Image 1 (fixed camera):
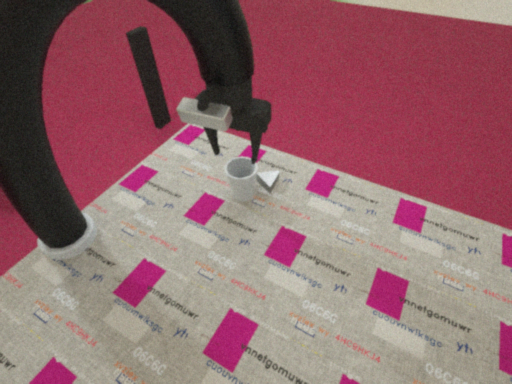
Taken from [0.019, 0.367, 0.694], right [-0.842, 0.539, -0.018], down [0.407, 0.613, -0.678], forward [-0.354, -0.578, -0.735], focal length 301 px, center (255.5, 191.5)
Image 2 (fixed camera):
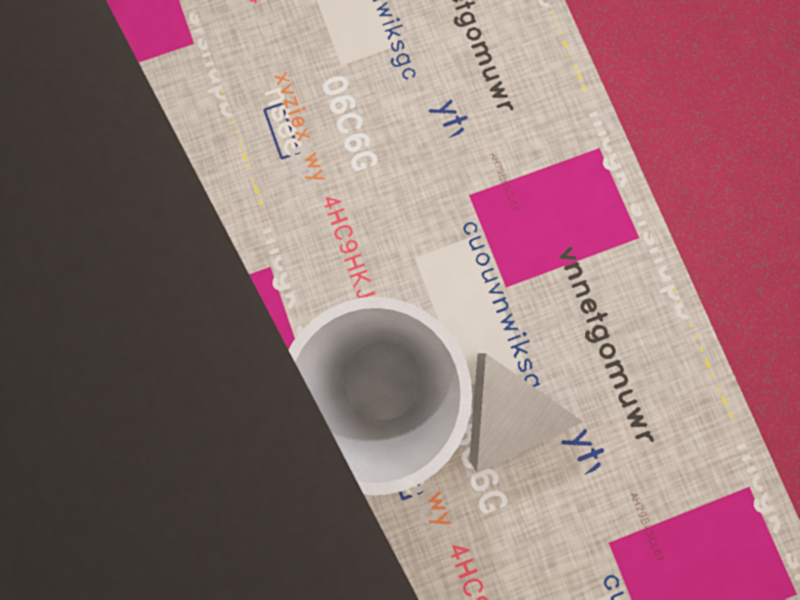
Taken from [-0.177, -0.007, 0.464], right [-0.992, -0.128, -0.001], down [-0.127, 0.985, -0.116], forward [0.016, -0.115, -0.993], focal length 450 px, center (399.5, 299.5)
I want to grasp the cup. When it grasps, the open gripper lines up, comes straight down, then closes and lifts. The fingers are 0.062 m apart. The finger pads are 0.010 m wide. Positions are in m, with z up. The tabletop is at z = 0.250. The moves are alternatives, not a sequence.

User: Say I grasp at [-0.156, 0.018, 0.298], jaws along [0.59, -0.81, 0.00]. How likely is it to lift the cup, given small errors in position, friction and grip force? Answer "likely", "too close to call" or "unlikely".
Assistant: likely

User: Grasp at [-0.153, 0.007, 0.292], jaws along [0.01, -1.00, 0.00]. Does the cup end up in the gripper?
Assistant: Yes.
